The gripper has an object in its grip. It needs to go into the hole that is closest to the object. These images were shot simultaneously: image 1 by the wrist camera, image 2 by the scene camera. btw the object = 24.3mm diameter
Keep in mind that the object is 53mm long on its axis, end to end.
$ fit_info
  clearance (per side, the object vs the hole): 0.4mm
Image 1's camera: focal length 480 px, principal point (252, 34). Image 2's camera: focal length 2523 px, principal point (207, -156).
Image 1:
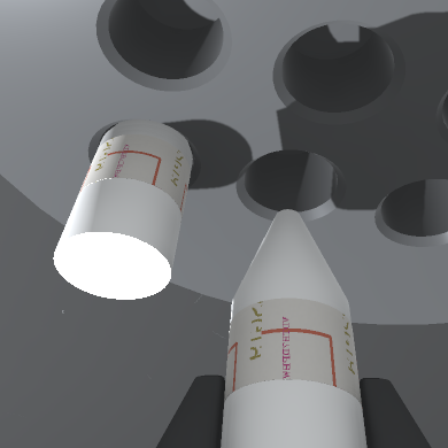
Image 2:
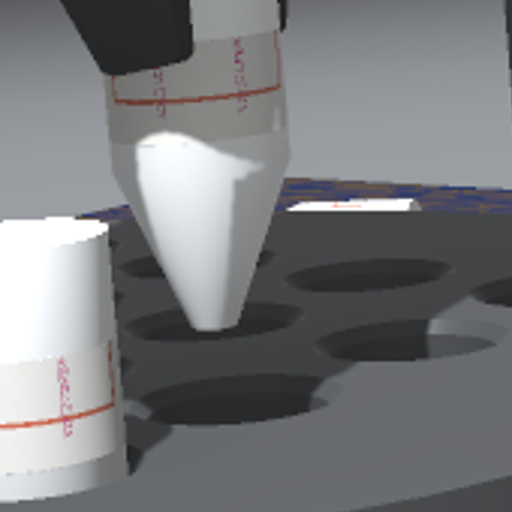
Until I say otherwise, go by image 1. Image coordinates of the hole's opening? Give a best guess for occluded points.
(290, 188)
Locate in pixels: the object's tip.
(288, 217)
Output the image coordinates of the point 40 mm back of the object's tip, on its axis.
(292, 413)
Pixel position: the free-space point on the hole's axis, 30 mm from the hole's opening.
(294, 303)
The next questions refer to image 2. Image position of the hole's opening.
(236, 398)
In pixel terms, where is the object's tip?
(214, 325)
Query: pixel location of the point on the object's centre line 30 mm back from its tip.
(196, 104)
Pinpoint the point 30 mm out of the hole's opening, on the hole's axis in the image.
(218, 177)
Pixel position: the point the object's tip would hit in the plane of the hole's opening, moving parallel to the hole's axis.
(221, 400)
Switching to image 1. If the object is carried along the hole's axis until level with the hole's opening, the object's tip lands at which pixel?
(287, 183)
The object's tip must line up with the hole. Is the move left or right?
right
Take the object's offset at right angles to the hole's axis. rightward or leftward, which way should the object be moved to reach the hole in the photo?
rightward
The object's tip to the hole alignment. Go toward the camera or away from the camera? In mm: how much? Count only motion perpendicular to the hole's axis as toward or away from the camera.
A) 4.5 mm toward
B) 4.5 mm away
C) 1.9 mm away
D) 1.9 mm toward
C
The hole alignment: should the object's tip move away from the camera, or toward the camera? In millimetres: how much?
away, 1.9 mm
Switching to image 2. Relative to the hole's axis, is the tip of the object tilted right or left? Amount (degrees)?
0°
